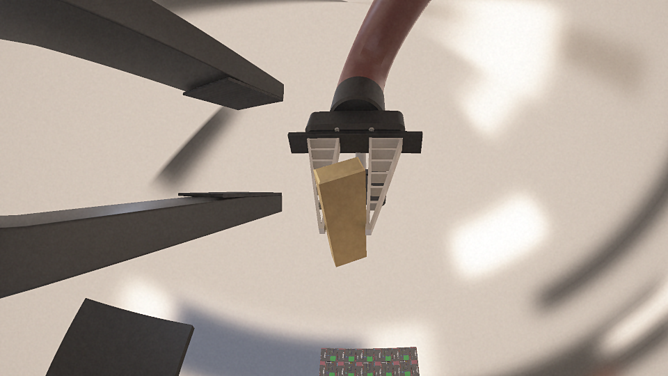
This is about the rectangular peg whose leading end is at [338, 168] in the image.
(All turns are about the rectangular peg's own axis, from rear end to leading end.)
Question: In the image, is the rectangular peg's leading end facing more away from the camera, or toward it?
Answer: Toward
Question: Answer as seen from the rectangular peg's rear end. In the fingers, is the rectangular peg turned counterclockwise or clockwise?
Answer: Clockwise
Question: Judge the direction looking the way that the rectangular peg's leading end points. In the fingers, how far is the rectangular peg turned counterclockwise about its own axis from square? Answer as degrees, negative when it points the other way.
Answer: -23.6
